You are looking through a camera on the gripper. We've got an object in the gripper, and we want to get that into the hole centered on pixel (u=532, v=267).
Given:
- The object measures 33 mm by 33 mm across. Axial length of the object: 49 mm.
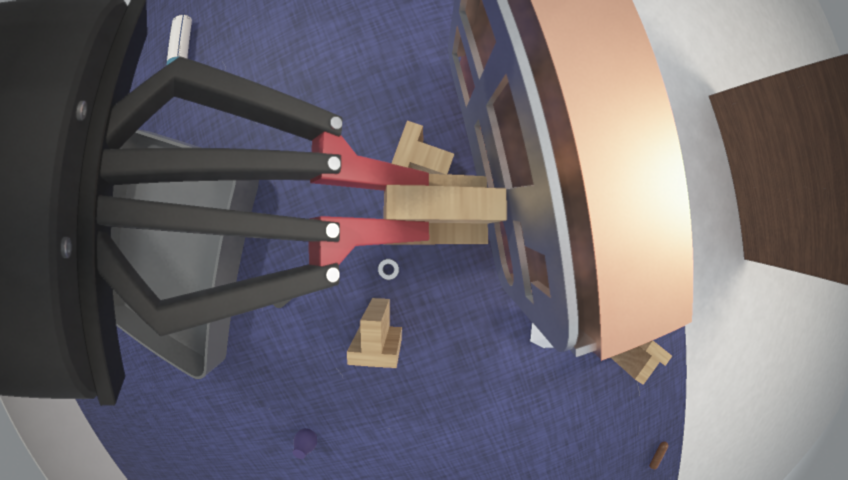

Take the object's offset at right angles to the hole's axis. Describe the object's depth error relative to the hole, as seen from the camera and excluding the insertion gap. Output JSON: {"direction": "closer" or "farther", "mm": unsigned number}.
{"direction": "farther", "mm": 25.3}
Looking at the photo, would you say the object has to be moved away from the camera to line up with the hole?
No
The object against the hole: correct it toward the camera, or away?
toward the camera
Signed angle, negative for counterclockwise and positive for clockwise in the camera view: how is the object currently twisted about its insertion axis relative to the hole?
-6.2°
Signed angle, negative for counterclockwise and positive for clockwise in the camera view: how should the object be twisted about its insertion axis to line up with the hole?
6.2°
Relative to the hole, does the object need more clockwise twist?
Yes.
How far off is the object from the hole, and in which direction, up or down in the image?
28.0 mm up
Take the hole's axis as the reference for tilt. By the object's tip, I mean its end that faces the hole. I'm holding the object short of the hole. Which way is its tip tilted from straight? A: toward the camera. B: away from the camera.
B
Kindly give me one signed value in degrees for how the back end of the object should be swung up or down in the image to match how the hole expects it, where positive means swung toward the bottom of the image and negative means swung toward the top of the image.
+11.5°
